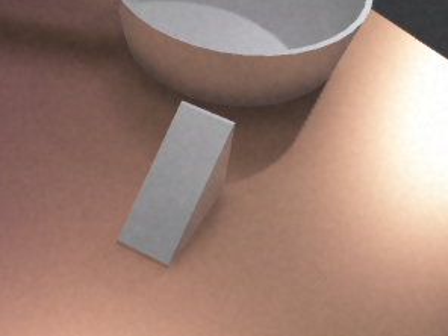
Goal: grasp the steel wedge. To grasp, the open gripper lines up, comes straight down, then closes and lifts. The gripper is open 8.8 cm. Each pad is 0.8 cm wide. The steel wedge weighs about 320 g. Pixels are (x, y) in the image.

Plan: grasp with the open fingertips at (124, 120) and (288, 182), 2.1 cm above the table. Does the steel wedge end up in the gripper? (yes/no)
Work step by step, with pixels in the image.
Way in: clear.
The fingers overlap it by 2.6 cm from their tips.
Width at the pads: 2.7 cm
Once gripped, the pads press on it head-on.
Weight: about 320 g
Center of mass: (182, 183), 2.0 cm horizontally from the middle of where it's gripped
The pads can hold that.
Answer: yes
